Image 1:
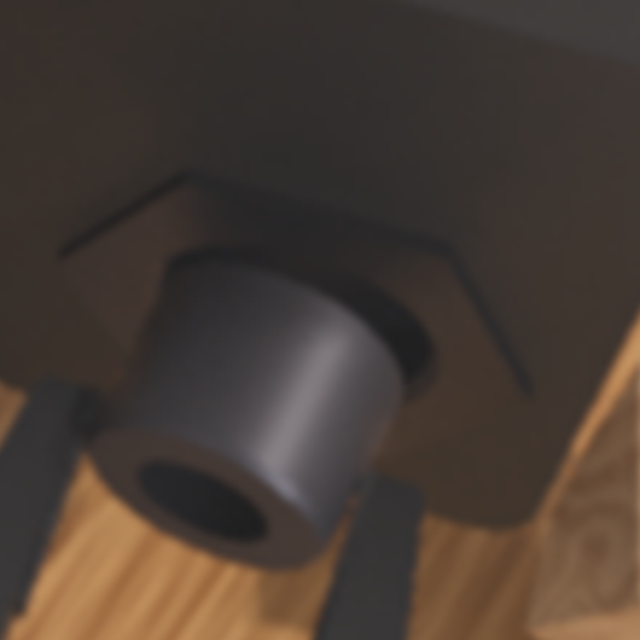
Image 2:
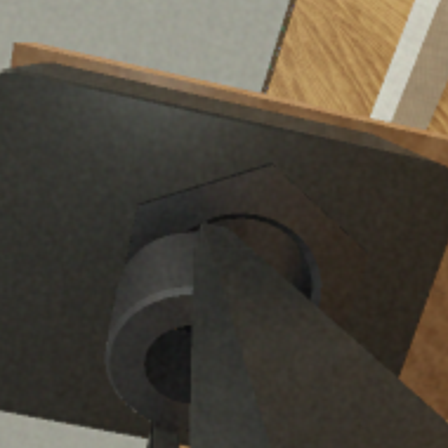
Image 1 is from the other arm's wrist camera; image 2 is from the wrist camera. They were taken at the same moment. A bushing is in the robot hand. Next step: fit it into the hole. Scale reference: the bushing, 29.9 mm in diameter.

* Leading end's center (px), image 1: (279, 346)
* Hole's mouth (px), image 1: (290, 333)
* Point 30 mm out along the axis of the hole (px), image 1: (214, 559)
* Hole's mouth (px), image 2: (238, 293)
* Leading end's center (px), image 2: (190, 298)
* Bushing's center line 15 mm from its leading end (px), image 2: (191, 344)
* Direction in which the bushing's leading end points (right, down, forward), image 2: [0.02, -0.37, 0.93]
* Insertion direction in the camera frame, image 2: [0.00, -0.25, 0.97]
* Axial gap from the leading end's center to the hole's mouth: 7.8 mm
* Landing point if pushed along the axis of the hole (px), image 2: (188, 282)
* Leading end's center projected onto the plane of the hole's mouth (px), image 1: (299, 286)
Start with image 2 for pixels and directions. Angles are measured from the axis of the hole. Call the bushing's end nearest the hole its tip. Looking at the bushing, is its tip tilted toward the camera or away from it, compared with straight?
toward
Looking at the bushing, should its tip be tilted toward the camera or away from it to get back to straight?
away
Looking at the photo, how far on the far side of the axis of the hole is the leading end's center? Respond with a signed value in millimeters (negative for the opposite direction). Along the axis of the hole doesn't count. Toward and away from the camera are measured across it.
-4.5
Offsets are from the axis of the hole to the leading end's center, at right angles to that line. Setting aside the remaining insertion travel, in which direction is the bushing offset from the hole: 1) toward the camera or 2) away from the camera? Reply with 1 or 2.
1
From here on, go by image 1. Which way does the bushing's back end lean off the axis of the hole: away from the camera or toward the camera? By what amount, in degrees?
Away, 1 deg
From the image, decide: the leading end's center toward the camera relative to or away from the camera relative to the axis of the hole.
Toward
